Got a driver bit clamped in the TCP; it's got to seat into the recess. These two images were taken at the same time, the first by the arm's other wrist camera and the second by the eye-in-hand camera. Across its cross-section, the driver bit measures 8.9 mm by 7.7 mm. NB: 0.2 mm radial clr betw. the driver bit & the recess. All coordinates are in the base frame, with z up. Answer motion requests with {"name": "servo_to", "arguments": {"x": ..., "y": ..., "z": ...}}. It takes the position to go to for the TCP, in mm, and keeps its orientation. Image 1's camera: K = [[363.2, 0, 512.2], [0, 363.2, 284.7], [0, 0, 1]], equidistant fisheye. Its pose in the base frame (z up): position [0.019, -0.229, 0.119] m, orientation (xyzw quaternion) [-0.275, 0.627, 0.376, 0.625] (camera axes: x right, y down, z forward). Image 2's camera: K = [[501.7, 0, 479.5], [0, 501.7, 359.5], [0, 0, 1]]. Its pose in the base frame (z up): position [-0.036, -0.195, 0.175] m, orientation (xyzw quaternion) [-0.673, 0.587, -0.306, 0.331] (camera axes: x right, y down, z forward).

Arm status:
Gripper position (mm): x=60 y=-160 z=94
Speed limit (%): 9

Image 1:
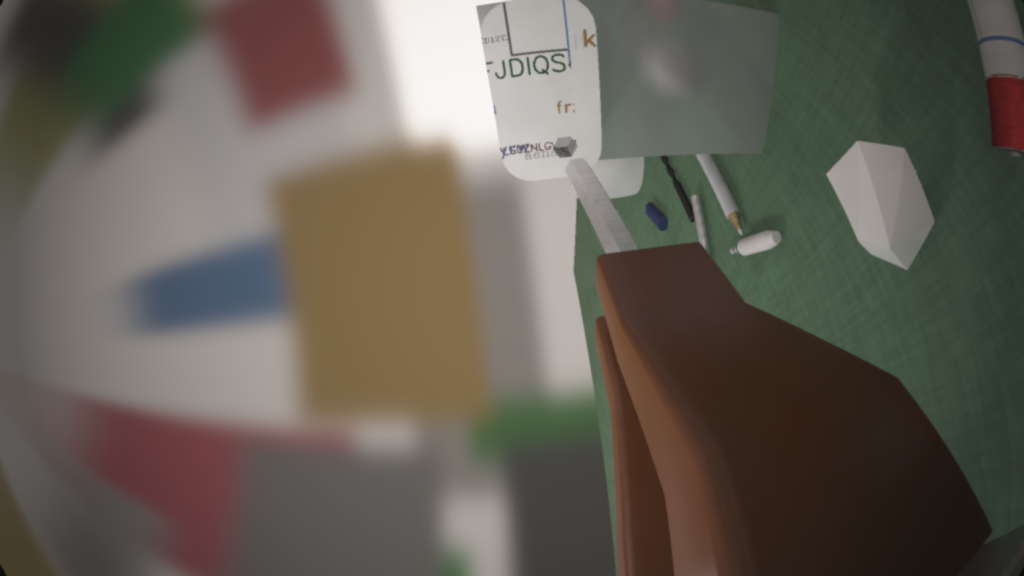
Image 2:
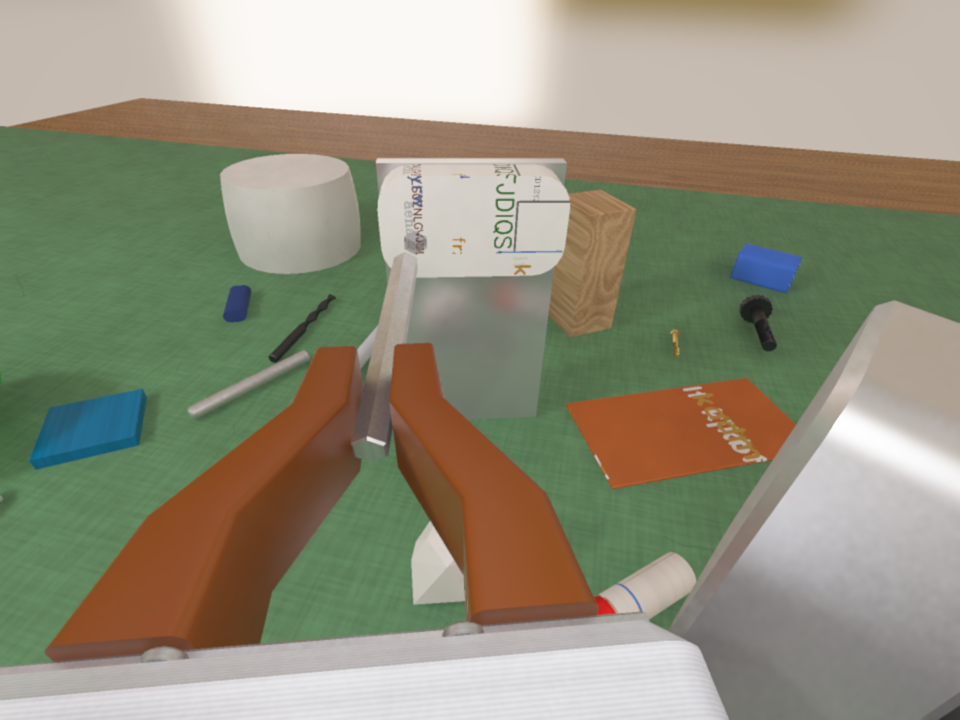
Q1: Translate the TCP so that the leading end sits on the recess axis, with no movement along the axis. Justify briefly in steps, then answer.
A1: Now at x=60 y=-160 z=94
Move by x=1 y=-3 z=2
x: 60 + 1 = 61
y: -160 - 3 = -163
z: 94 + 2 = 96
Answer: {"name": "servo_to", "arguments": {"x": 61, "y": -163, "z": 96}}
